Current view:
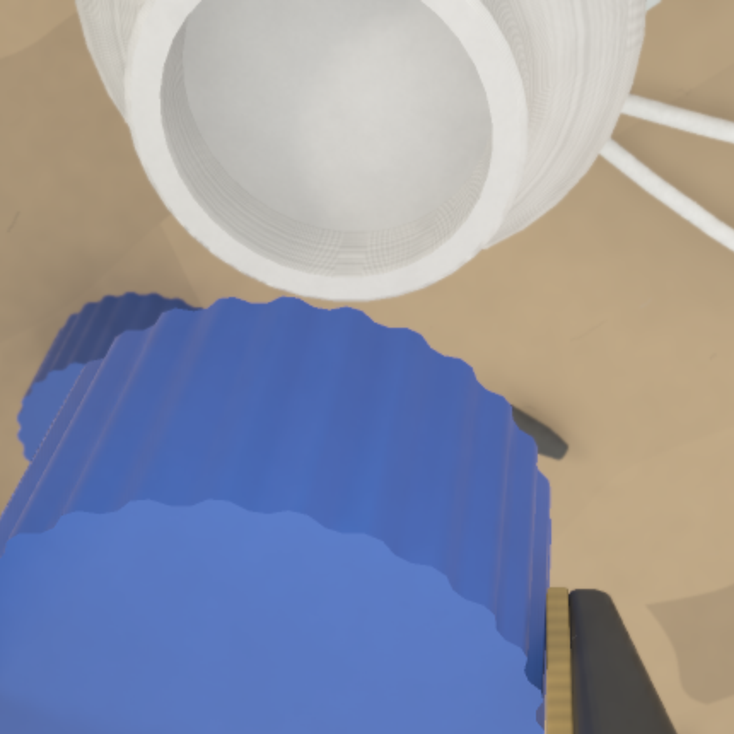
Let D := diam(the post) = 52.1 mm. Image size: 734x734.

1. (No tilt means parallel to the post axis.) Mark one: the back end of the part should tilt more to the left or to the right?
right

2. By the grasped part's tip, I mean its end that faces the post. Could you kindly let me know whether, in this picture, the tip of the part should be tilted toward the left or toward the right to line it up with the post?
The tip should be tilted toward the left.

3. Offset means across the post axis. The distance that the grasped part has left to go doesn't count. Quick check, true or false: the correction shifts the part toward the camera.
True

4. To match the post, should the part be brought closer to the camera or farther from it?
Closer

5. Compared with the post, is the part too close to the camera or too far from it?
Too far

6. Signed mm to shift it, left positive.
8.1 mm

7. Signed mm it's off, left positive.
-8.1 mm

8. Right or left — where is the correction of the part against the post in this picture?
Left
